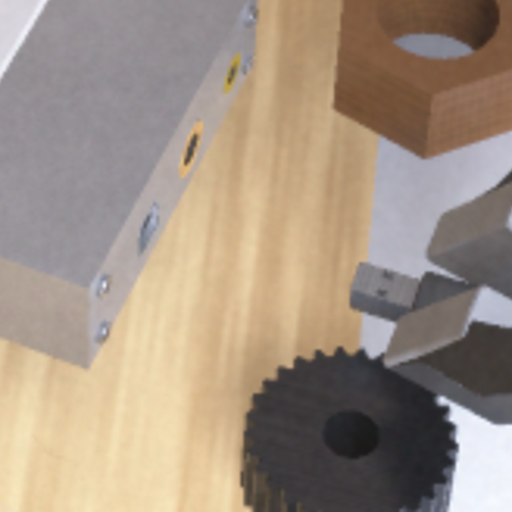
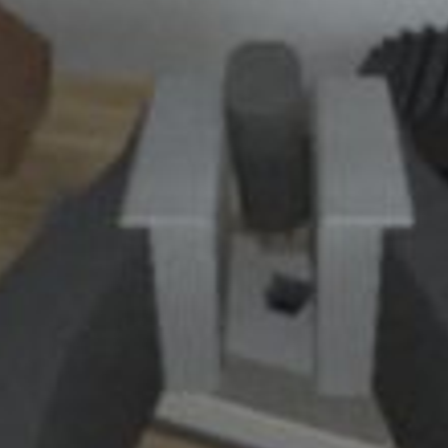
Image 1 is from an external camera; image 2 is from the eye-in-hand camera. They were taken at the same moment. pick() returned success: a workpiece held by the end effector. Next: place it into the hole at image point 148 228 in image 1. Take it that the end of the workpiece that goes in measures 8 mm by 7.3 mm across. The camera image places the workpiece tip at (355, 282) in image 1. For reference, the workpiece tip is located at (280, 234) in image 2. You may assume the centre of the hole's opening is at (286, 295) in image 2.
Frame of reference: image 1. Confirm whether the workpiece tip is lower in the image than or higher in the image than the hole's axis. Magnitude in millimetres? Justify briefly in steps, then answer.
Tip at (355, 282), hole at (148, 228)
Gap along the axis ≈ 42.1 mm
Pushed straight in, it lands at (145, 208)
Its miss has a component of 17.2 px up in the image
Scale that way ≈ 5.28 px/mm
Offset = 17.2 / 5.28 = 3.3 mm
Answer: Higher, 3.3 mm
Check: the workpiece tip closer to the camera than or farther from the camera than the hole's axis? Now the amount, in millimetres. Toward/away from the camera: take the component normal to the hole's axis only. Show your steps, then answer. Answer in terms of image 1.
Image 1: tip at (355, 282), hole at (148, 228)
Image 2: tip at (280, 234), hole at (286, 295)
Let g be the gap along the axis, d the offset away from image 1's camera, and s the offset downward in image 1
s ≈ -3.3 mm
In image 1 it looks 39.2 mm out along the axis: 0.97 g + 0.23 d = 39.2
In image 2 it looks 9.8 mm out along the axis: 0.41 g + 0.87 d + 0.27 s = 9.8
Solving: g = 42.2 mm, d = -7.6 mm
Answer: Closer, 7.6 mm
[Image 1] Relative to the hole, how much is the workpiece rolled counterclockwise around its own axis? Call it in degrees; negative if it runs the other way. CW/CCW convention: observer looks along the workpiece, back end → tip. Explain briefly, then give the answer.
Across its tip, its midline runs from (348, 301) to (362, 262)
Matched to the hole, that would run from (348, 298) to (362, 266)
So it's rolled about 18° counterclockwise
Answer: 18
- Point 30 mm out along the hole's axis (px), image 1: (295, 279)
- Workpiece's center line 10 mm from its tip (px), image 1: (407, 298)
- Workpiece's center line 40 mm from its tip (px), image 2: (264, 88)
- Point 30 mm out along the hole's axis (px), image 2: (285, 225)
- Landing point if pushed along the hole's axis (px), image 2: (282, 333)
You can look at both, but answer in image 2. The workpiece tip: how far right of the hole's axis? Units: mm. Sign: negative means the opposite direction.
-0.9
